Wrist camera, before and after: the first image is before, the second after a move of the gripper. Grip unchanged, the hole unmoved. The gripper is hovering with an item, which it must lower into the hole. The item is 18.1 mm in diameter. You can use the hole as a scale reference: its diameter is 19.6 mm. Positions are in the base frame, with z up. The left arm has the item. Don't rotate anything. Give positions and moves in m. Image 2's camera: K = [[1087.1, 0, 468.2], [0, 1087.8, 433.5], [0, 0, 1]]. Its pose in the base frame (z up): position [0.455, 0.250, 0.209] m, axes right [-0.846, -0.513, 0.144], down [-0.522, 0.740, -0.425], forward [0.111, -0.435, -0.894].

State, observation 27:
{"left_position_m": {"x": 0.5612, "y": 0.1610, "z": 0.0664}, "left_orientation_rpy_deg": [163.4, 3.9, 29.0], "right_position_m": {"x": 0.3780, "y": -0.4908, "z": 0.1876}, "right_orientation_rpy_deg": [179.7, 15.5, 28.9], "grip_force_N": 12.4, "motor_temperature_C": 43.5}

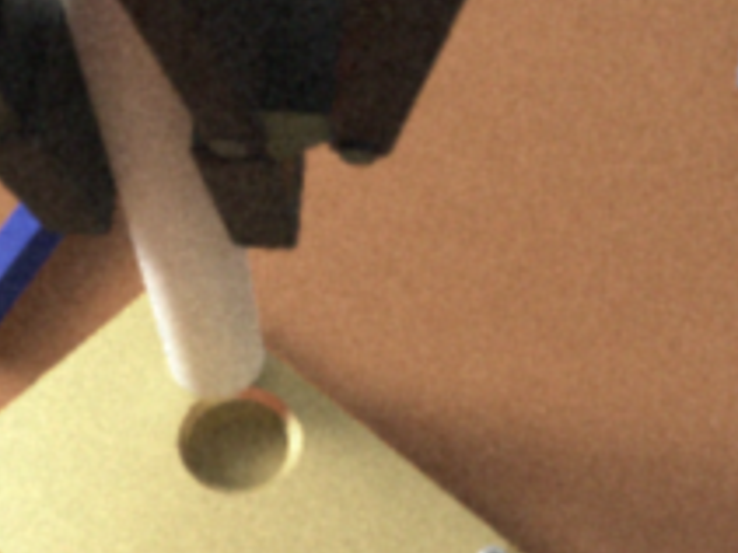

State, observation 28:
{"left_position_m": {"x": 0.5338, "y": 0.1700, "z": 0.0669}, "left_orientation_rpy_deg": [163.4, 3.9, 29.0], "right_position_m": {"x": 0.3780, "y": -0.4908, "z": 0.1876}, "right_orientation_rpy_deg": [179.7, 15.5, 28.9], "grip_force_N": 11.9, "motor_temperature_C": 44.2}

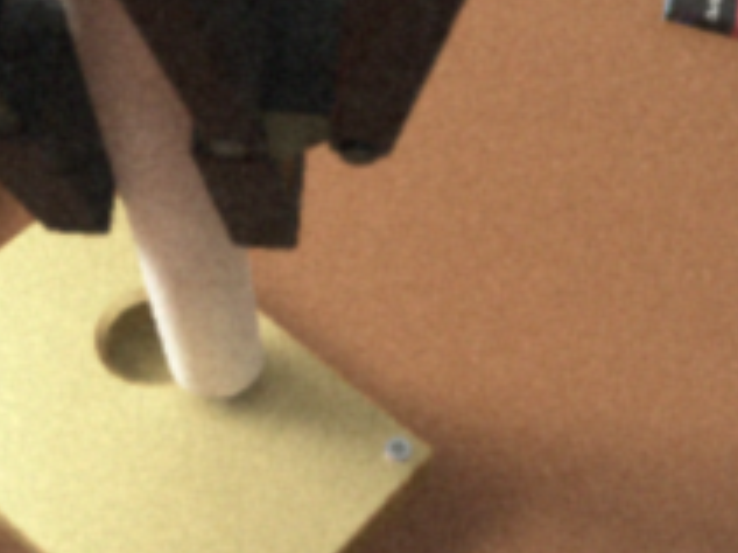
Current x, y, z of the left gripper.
{"x": 0.5338, "y": 0.1700, "z": 0.0669}
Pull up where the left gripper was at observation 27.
{"x": 0.5612, "y": 0.1610, "z": 0.0664}
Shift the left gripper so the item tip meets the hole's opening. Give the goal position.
{"x": 0.5477, "y": 0.1721, "z": 0.0645}
